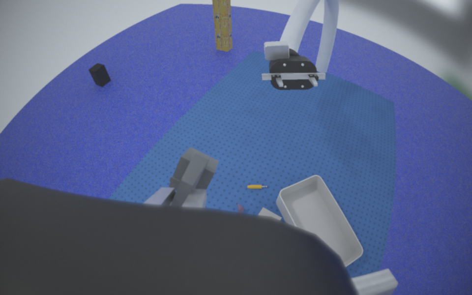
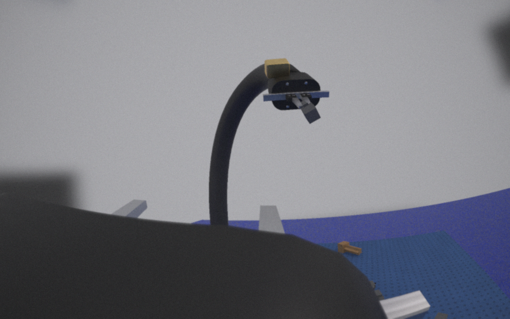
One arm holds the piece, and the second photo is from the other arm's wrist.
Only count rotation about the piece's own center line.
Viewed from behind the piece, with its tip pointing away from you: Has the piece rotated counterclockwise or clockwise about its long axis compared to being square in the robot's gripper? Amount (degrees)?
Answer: 28 degrees clockwise
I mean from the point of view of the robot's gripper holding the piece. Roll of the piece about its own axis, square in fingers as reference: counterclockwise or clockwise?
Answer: Clockwise
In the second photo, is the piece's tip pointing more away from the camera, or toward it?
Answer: Toward
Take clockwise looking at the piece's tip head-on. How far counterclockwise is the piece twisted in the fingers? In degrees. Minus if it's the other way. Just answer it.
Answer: 28
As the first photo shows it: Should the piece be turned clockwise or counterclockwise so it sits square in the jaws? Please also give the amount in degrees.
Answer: 28 degrees counterclockwise
